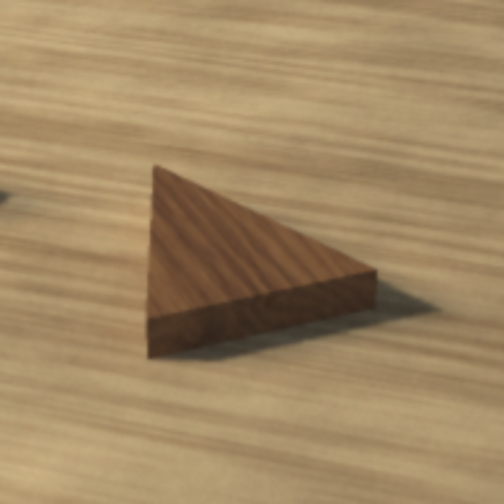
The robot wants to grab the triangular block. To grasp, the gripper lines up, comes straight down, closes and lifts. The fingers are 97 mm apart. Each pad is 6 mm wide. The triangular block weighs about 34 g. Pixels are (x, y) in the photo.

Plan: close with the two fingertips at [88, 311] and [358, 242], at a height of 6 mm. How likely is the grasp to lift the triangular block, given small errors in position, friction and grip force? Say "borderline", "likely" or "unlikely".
likely
